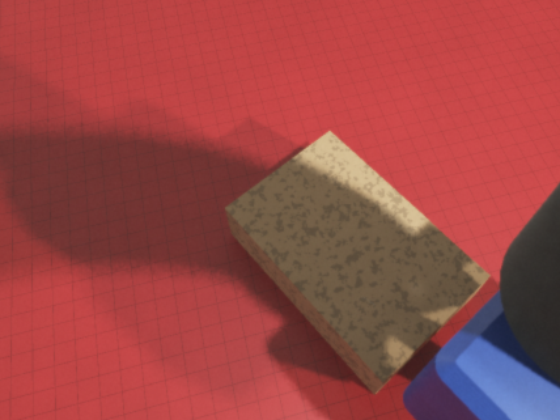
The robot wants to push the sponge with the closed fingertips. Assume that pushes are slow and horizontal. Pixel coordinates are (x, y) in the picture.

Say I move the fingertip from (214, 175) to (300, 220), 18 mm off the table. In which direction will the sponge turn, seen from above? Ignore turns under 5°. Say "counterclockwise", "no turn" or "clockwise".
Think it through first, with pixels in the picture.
In the picture, it goes mostly right.
The center of mass is at (350, 253). Projected to the push's height, it's at (351, 249).
The push's line passes through the center of mass.
Pushing right, through the center of mass, slides it with almost no turn.
Answer: no turn
